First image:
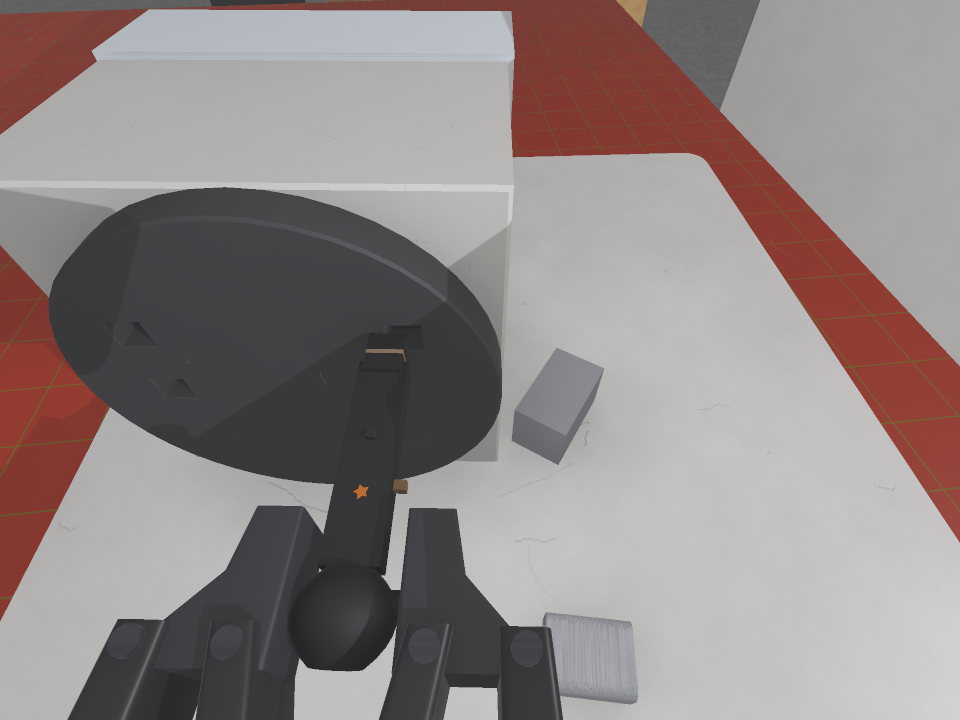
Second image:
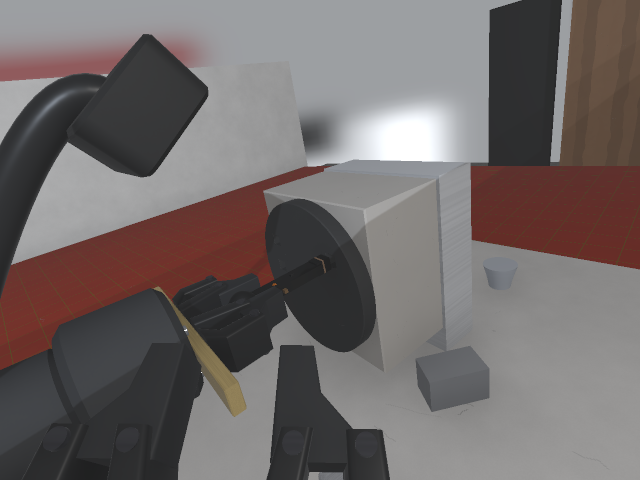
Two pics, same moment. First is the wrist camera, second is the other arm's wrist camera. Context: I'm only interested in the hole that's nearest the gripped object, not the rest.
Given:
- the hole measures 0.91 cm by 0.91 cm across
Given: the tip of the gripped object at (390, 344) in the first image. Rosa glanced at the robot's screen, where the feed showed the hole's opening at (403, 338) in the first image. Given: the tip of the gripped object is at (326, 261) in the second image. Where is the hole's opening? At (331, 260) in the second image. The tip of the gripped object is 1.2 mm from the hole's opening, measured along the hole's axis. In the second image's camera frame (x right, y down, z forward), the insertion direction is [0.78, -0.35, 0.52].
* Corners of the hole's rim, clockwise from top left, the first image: (382, 325), (420, 326), (423, 350), (388, 350)
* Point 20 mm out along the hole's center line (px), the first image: (393, 405)
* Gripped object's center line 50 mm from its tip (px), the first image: (354, 553)
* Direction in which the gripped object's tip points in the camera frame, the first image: [0.02, -0.80, 0.60]
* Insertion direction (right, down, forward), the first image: [0.02, -0.77, 0.63]
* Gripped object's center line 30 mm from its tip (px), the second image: (288, 282)
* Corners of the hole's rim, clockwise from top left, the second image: (325, 252), (334, 256), (336, 269), (327, 265)
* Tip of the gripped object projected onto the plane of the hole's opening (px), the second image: (328, 260)
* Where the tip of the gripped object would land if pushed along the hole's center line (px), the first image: (391, 340)
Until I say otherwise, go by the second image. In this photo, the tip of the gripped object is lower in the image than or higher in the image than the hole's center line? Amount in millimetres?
Higher, 0.9 mm
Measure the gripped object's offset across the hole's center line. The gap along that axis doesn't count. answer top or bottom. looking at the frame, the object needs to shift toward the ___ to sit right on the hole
bottom
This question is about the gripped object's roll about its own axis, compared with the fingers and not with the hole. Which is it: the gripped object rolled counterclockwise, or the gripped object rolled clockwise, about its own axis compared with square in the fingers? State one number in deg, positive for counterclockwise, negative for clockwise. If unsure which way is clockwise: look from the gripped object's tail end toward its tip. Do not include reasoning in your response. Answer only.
0.0
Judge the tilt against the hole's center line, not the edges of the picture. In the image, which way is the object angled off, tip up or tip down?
Tip up
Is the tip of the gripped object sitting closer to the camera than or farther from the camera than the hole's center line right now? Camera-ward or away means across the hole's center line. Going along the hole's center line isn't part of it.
Farther
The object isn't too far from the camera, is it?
Yes, it is.
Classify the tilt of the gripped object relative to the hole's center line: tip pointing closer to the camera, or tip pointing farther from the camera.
Closer
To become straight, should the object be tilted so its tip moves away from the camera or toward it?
It should be tilted so its tip moves away from the camera.
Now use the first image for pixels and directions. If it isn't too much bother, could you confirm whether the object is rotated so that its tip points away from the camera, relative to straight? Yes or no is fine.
No
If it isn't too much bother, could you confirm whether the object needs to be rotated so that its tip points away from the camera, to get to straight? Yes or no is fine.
Yes
